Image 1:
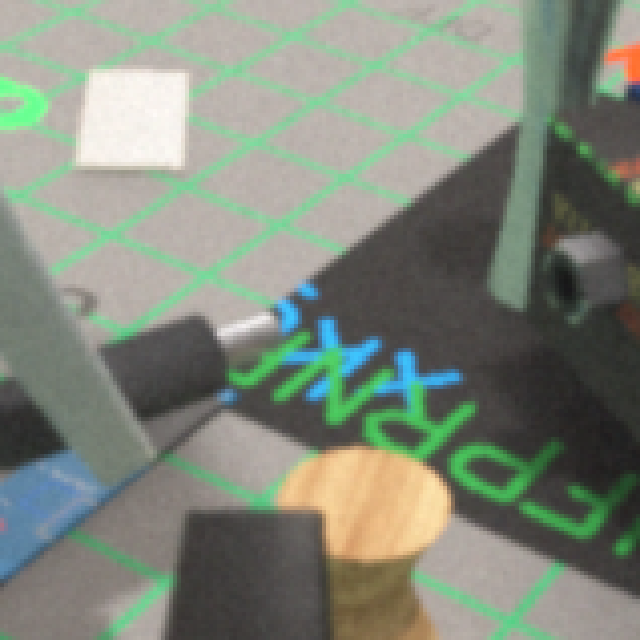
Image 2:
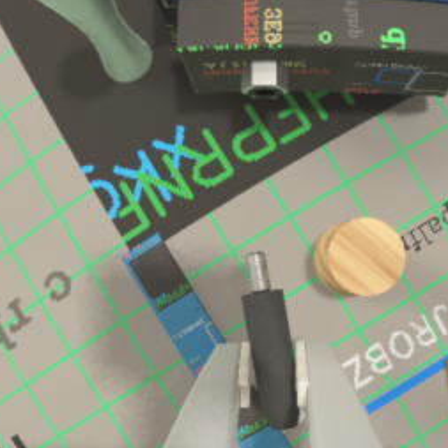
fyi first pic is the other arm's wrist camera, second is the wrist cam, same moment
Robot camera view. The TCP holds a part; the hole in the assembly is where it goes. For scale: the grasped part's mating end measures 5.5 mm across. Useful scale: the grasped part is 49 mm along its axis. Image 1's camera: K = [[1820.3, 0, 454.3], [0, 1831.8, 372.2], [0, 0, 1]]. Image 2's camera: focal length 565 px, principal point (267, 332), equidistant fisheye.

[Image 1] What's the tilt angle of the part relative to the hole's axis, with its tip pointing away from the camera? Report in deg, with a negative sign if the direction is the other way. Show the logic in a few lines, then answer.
If it were straight, the part would be seen about 71° from end-on
It's seen about 63° from end-on
Its tail end leans 71 - 63 = 8° towards the camera, so its tip points away from the camera
Answer: +8

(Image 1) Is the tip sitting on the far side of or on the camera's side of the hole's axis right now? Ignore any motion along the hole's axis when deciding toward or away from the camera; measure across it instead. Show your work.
Image 1: tip at (276, 330), hole at (565, 283)
Image 2: tip at (254, 252), hole at (264, 92)
Let g be the gap along the axis, d the offset away from image 1's camera, and s the offset downward in image 1
s ≈ -2.7 mm
In image 1 it looks 40.5 mm out along the axis: 0.88 g + 0.48 d = 40.5
In image 2 it looks -3.0 mm across the axis (right is positive): -0.79 d + 0.62 s = -3.0
Solving: g = 45.1 mm, d = 1.7 mm
Answer: far side

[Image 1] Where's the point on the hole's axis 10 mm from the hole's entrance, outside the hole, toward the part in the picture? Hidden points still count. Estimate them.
(506, 297)

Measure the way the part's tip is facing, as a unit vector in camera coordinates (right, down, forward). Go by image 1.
[0.80, -0.31, 0.52]

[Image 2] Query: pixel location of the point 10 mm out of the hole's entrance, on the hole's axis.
(265, 126)

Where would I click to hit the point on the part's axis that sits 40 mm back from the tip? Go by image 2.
(279, 396)

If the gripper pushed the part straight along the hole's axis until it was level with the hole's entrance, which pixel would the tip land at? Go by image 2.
(253, 91)

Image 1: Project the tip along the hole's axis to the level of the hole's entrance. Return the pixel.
(555, 267)

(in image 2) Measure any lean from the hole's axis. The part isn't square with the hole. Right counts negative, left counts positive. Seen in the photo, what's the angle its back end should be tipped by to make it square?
10°
